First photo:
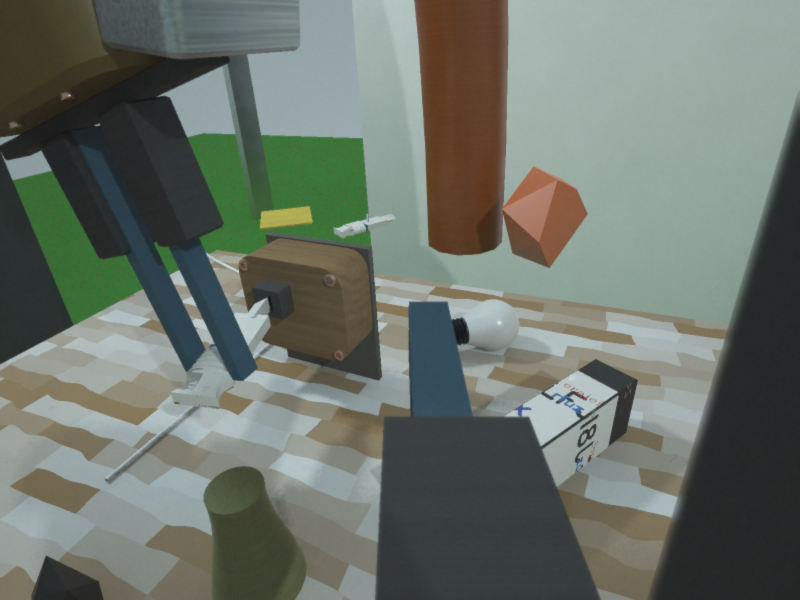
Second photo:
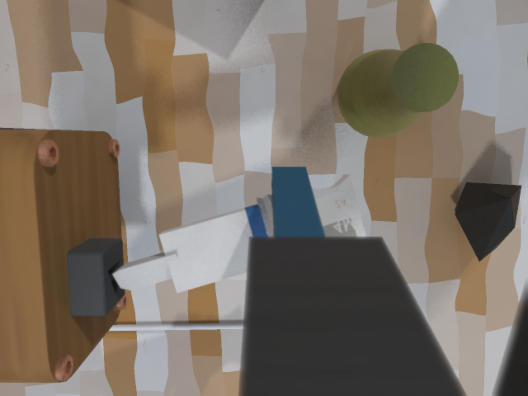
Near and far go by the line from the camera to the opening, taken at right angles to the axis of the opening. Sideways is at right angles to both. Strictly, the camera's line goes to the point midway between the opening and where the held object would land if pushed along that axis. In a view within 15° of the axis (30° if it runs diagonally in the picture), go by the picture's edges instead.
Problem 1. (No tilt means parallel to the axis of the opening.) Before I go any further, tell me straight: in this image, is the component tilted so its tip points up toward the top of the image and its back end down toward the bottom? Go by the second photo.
No
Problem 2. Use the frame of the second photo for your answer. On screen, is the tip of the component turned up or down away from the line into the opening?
down
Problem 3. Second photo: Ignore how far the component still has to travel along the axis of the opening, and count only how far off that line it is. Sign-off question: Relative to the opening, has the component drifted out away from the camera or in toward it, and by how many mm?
In toward the camera, 1.5 mm
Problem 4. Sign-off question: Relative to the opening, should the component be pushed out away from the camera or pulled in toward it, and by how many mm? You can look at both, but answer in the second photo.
Out away from the camera, 1.5 mm
